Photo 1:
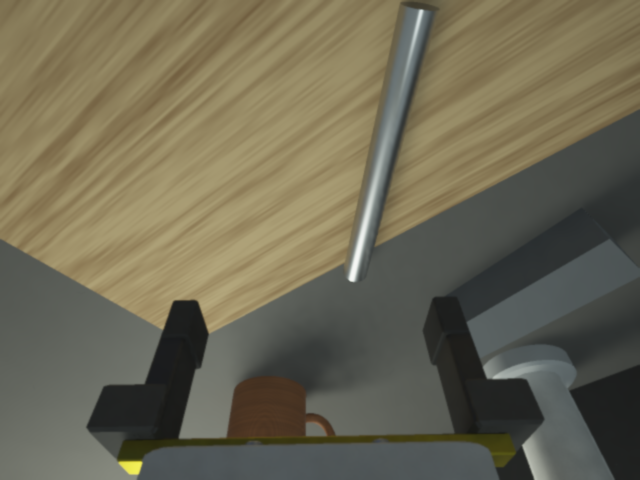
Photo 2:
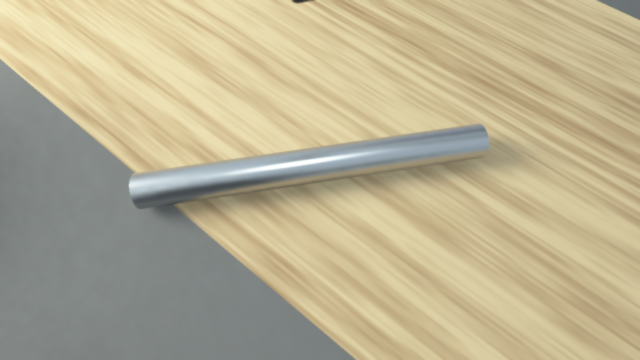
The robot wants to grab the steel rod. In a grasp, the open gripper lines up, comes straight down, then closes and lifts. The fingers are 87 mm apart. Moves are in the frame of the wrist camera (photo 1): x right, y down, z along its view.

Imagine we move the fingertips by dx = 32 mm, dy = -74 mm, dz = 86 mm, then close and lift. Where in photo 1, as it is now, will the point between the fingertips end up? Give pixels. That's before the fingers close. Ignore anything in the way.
(369, 168)

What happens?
It's held firmly, and lifts cleanly.

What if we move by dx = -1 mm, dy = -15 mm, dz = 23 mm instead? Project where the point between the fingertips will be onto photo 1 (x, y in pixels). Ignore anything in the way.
(314, 272)

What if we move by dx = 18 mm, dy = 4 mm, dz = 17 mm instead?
(357, 317)

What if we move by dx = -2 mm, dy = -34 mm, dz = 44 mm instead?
(313, 230)

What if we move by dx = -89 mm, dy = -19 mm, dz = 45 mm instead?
(142, 260)
